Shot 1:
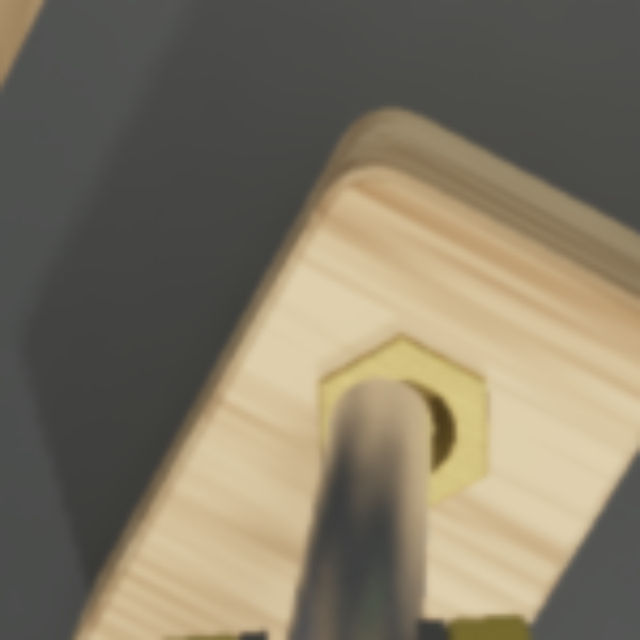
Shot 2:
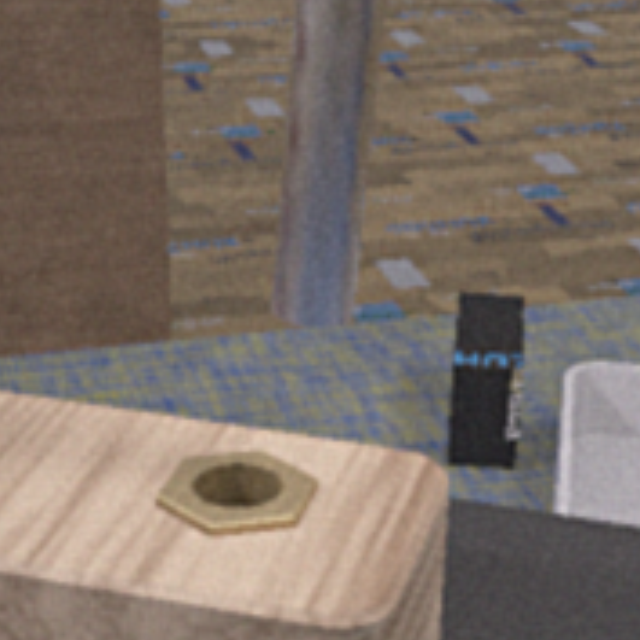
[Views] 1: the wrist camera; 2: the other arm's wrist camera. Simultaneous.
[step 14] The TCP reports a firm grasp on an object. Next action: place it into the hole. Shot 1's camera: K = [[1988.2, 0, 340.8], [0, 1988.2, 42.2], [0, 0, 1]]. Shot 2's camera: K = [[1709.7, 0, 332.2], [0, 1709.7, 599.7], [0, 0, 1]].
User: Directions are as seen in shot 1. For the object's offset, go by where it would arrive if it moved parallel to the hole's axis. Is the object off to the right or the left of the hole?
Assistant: It's off to the left.

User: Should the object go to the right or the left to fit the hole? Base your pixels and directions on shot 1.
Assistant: It should go to the right.

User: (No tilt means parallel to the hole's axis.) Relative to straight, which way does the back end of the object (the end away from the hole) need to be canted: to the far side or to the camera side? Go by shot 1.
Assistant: Far side

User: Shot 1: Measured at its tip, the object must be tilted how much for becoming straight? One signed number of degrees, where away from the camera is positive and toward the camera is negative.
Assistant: -4°

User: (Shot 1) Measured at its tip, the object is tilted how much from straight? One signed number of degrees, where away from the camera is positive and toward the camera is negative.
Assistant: +4°

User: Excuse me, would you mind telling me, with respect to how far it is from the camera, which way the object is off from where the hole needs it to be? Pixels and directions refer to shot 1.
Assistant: Too near the camera

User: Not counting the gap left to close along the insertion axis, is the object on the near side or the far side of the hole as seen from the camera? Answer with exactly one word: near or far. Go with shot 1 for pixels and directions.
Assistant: near
